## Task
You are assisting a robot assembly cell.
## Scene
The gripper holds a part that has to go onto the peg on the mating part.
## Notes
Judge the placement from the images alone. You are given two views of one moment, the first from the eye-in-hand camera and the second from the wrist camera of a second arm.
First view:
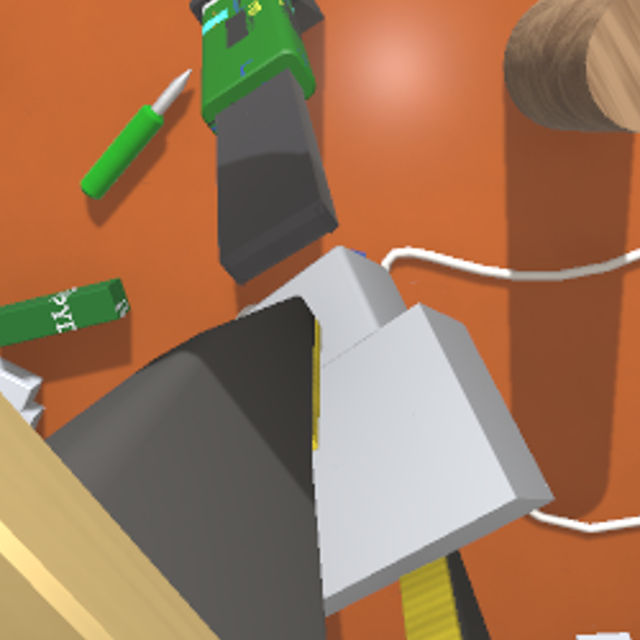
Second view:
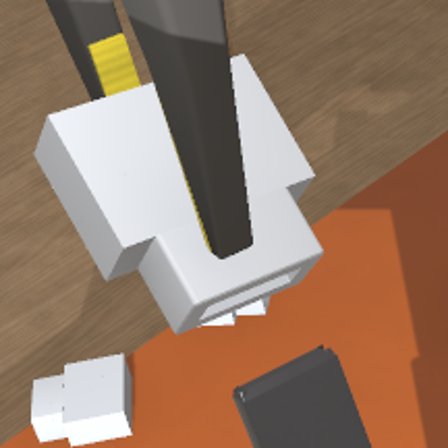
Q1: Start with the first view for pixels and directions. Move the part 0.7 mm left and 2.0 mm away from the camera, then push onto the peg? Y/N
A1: No. That move goes the wrong way. Tilt the part's rear end 13° left and 27° toward the camera, pivoting on its leading end. Twist it 11° clockwise, as seen from its rear end. Shift the part 0.7 mm left and 2.0 mm toward the camera. Then push it straight on.
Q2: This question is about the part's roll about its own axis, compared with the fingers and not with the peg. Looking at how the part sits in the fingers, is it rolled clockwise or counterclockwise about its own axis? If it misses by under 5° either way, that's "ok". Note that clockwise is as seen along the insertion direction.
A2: Counterclockwise
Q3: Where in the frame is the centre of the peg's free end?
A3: [279, 248]
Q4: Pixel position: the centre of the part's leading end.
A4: [292, 309]
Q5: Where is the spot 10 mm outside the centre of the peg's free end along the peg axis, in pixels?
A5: [284, 282]
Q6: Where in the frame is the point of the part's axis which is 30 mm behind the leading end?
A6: [372, 500]
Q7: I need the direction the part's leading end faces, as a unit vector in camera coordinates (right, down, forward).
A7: [-0.36, -0.83, 0.42]
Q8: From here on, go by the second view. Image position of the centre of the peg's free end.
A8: [282, 368]
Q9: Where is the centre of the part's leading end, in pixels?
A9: [250, 293]
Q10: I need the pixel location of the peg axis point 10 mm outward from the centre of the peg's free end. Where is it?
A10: [262, 317]
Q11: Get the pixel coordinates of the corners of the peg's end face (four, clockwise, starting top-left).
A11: [231, 388], [320, 343], [332, 348], [241, 394]
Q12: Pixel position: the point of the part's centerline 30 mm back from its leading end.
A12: [166, 147]
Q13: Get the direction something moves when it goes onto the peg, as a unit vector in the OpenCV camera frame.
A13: [0.31, 0.86, 0.40]
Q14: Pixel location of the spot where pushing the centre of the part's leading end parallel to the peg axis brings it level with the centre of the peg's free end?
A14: [278, 365]
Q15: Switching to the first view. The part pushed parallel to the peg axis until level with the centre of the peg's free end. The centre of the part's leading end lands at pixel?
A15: [285, 258]
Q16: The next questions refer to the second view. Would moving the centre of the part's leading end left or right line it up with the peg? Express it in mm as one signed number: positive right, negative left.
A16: 0.3
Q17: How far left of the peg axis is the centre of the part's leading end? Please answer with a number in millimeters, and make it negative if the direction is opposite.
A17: 0.3
